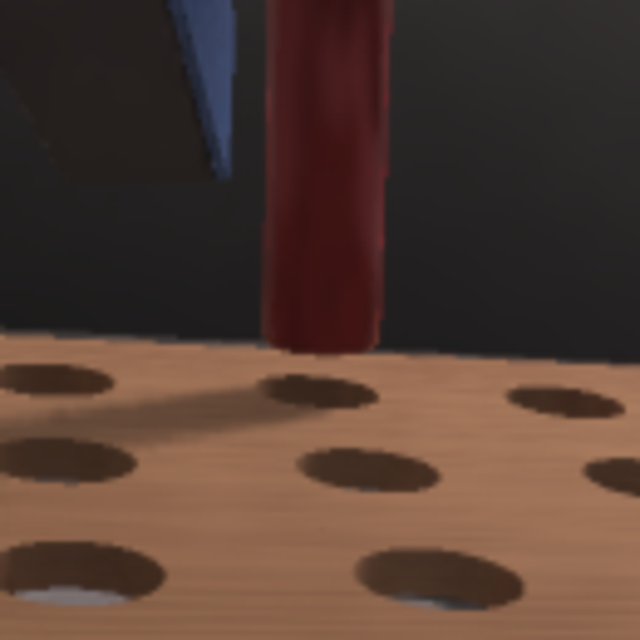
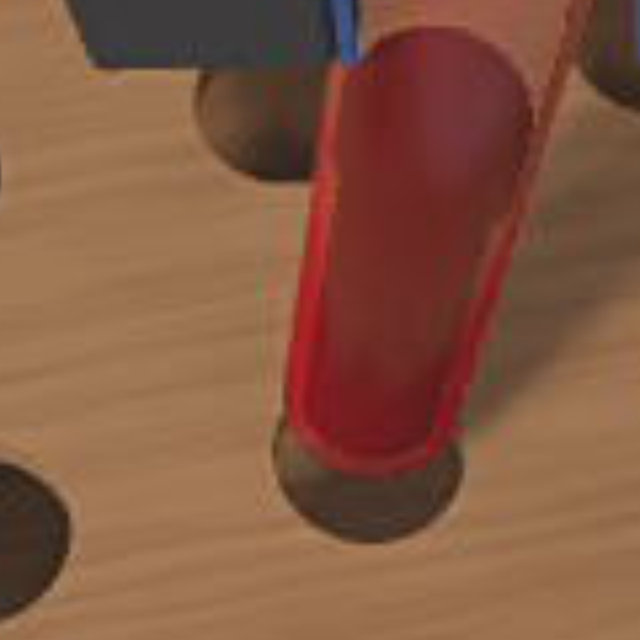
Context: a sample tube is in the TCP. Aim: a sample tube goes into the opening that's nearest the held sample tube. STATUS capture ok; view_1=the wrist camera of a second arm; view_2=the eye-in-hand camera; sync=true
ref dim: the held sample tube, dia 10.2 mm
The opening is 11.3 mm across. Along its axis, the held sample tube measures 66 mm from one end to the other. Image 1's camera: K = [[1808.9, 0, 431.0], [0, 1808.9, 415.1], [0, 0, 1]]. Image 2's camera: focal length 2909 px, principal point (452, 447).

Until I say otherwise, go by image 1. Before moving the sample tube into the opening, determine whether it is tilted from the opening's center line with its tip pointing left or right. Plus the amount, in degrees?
Right, 3.6°

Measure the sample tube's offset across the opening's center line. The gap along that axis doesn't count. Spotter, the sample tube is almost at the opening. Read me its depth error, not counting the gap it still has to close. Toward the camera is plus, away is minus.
+2 mm

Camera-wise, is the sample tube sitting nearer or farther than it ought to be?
nearer

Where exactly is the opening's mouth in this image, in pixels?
(316, 391)

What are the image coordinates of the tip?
(321, 344)

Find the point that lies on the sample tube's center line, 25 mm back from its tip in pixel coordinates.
(328, 54)

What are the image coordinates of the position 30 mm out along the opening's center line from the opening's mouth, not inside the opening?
(348, 50)

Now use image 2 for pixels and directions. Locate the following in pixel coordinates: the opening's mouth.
(369, 452)

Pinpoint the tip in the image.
(370, 398)

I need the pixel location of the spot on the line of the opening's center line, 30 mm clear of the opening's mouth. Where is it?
(380, 237)

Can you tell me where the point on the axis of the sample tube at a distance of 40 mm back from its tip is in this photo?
(444, 81)

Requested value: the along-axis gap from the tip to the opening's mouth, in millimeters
5 mm

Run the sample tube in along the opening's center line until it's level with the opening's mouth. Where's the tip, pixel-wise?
(369, 427)

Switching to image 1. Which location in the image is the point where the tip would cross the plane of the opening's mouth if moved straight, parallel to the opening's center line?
(316, 395)
